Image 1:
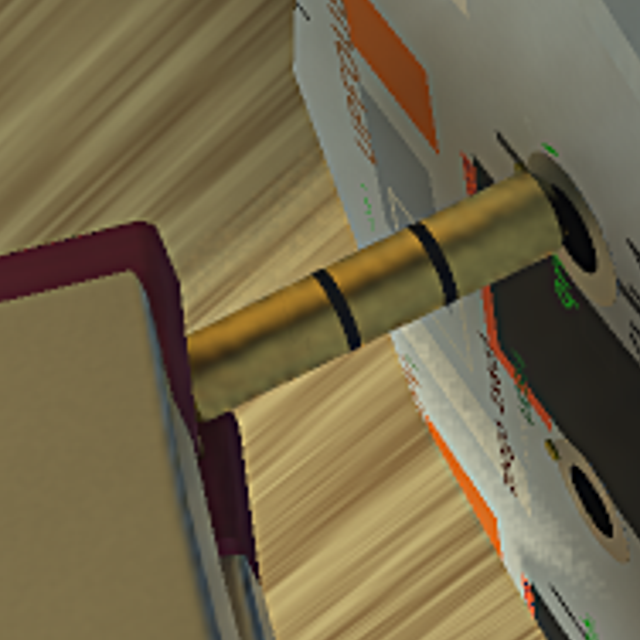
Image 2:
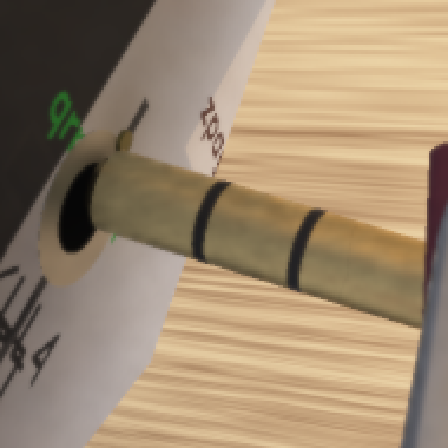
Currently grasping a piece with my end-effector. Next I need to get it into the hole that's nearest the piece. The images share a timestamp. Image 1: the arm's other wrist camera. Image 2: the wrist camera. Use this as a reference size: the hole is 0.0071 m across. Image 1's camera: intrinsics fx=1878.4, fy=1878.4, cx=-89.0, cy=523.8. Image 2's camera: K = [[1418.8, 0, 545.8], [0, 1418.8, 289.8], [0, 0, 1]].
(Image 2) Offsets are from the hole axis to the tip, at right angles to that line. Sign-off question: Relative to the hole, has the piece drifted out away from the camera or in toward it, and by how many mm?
Out away from the camera, 1.4 mm

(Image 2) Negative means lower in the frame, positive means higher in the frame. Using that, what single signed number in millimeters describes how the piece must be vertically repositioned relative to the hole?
-1.9 mm
